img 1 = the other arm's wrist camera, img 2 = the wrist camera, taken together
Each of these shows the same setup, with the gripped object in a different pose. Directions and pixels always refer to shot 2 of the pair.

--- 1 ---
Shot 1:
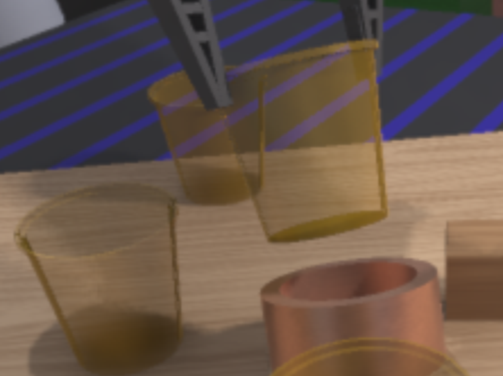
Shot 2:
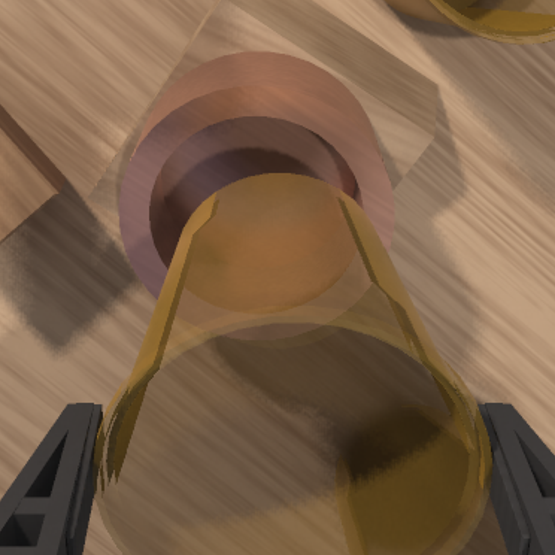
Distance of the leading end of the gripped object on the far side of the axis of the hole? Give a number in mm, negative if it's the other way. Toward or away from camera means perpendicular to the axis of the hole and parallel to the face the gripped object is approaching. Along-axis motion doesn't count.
1.0

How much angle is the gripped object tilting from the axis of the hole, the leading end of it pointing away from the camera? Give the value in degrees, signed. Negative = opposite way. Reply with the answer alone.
-6

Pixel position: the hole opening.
[256, 218]

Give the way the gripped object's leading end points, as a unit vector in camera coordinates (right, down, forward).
[0.00, -0.36, 0.93]

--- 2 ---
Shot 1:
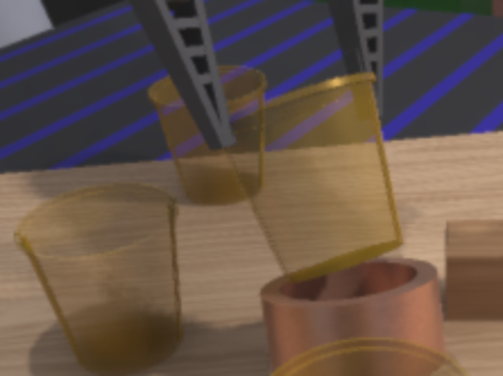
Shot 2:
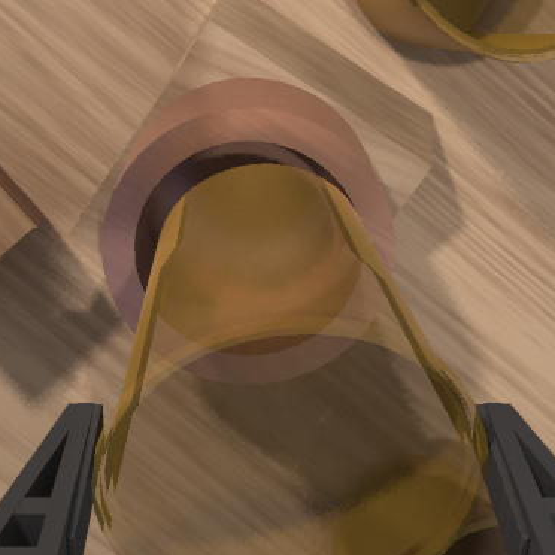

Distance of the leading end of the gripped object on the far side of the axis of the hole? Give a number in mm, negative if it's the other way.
-2.2

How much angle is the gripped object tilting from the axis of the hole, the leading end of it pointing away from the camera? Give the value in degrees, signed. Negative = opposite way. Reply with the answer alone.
-13

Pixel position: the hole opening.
[248, 250]

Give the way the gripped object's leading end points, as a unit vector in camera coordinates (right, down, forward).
[-0.06, -0.41, 0.91]

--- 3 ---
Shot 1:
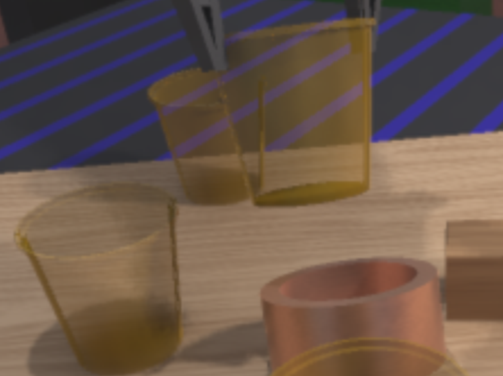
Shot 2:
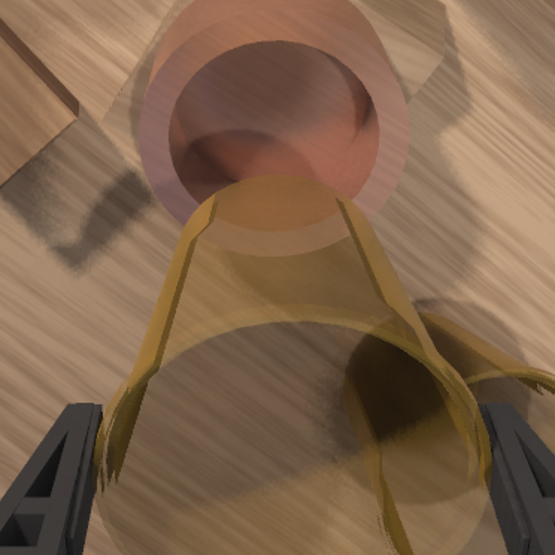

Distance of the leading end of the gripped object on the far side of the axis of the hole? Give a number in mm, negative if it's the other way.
12.7

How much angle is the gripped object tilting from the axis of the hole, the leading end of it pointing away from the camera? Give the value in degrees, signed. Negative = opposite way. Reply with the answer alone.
0

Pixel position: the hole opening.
[274, 140]

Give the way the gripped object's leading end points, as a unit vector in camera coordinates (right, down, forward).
[0.00, -0.35, 0.94]

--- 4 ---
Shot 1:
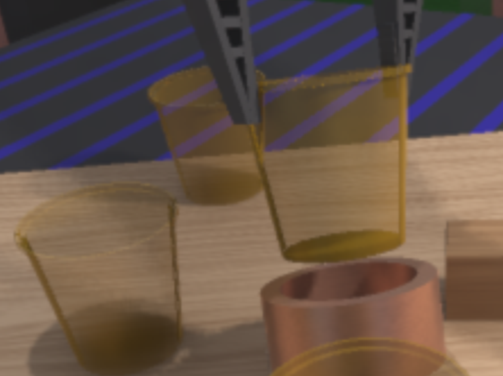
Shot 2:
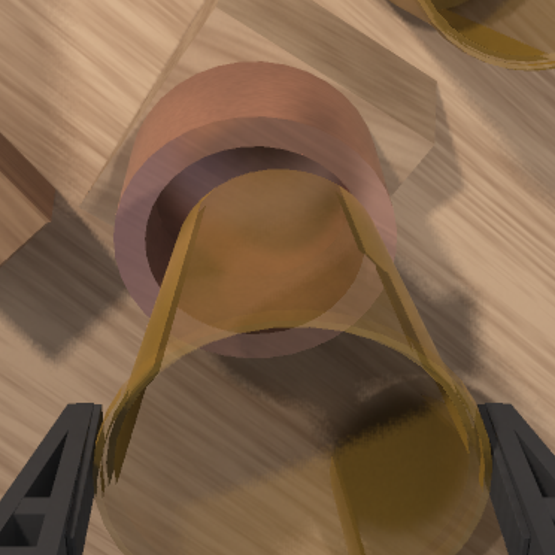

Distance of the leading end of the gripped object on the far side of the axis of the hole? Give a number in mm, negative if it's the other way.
-4.3

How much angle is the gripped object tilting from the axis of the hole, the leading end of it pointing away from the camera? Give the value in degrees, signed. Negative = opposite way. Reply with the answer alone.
0

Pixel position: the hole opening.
[255, 244]

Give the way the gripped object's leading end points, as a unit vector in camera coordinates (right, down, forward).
[0.00, -0.38, 0.92]

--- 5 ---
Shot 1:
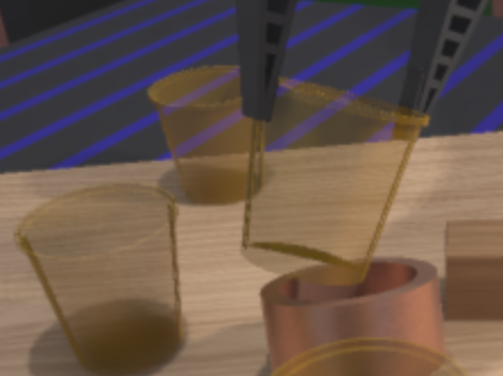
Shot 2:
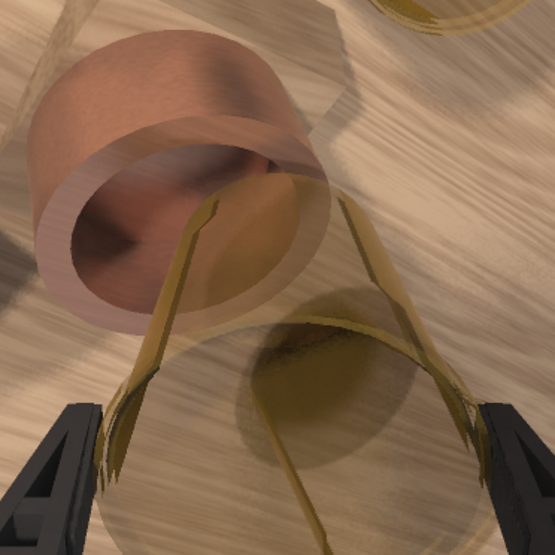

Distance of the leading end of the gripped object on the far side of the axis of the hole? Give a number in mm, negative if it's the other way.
5.7

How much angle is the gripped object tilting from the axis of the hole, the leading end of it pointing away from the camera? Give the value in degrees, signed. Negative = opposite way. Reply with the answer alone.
18

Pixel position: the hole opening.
[188, 234]

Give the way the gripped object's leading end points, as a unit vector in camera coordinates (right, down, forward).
[0.00, -0.36, 0.93]
